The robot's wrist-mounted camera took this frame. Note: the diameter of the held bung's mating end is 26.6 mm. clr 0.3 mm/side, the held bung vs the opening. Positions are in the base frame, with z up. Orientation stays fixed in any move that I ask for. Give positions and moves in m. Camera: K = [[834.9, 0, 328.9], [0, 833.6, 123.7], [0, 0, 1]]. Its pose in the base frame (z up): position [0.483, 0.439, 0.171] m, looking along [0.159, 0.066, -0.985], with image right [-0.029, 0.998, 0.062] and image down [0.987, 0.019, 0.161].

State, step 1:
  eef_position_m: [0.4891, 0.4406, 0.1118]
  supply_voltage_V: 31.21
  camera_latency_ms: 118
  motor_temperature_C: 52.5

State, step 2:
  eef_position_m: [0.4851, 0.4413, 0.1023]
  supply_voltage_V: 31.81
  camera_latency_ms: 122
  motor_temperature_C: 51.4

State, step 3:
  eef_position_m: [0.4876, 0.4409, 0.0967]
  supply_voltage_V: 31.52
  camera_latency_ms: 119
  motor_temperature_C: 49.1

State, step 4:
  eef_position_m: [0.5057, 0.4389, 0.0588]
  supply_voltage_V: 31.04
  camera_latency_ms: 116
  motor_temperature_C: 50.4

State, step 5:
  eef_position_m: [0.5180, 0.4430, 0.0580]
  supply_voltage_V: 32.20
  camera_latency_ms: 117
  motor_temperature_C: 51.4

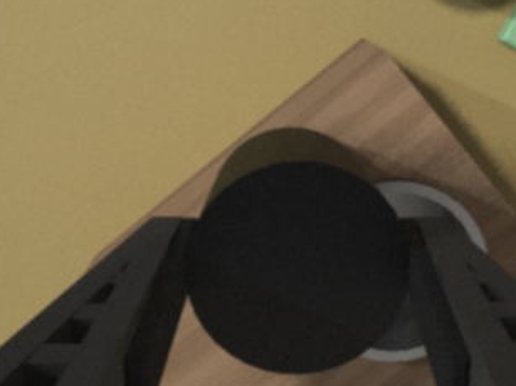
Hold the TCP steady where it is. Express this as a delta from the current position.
[0.0000, 0.0000, 0.0000]

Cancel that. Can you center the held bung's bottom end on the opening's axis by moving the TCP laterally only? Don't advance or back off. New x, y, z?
[0.5299, 0.4605, 0.0580]

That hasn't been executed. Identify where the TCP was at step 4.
[0.5057, 0.4389, 0.0588]
